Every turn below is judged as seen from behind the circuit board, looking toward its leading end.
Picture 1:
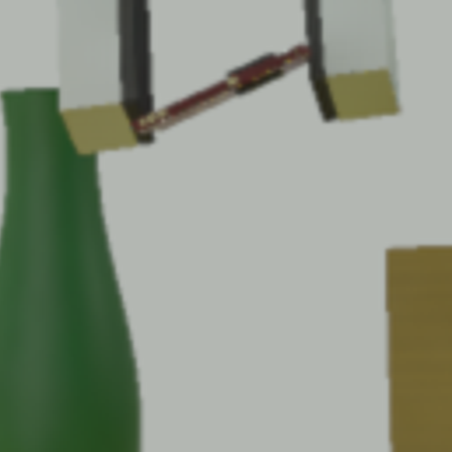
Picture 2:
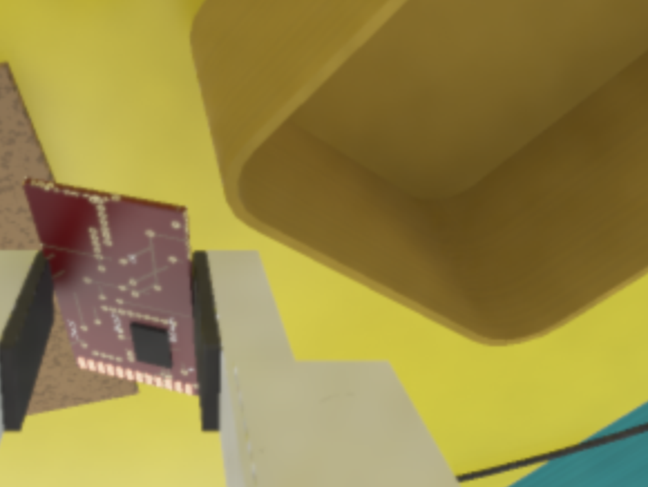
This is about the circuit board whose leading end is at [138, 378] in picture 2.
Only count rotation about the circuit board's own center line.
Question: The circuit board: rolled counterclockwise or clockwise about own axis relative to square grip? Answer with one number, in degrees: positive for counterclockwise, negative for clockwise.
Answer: -18
